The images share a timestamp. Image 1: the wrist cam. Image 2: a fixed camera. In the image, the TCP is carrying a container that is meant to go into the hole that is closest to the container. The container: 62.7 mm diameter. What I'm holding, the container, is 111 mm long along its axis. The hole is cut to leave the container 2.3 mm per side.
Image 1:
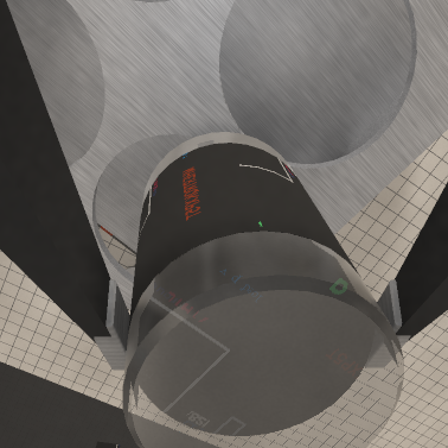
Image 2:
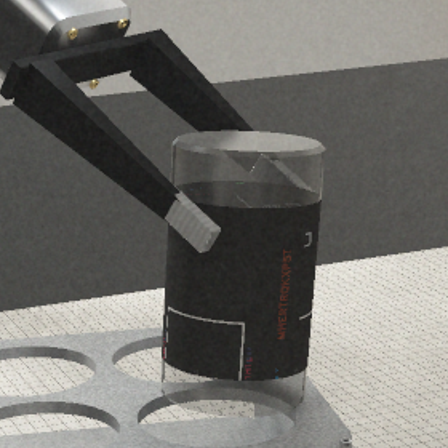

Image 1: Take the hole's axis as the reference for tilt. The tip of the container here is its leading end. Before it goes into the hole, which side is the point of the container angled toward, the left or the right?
It's angled toward the left.
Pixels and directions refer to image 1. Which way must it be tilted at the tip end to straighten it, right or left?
right
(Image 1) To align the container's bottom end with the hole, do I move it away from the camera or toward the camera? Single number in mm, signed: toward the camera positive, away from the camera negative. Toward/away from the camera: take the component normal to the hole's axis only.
-6.8
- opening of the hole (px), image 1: (178, 223)
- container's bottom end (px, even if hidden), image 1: (223, 215)
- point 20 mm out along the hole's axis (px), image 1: (174, 244)
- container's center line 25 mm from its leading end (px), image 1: (229, 242)
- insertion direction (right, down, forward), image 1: [-0.04, -0.58, 0.81]
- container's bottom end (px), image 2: (231, 395)
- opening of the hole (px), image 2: (216, 416)
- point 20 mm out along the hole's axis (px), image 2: (215, 372)
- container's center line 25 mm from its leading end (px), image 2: (235, 340)
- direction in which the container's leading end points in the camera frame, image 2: [-0.02, 0.95, 0.31]
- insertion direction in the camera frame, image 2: [0.05, 0.93, 0.36]
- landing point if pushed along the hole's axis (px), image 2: (231, 401)
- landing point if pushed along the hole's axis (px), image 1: (223, 213)
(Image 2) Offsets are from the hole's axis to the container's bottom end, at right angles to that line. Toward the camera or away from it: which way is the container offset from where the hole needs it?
Away
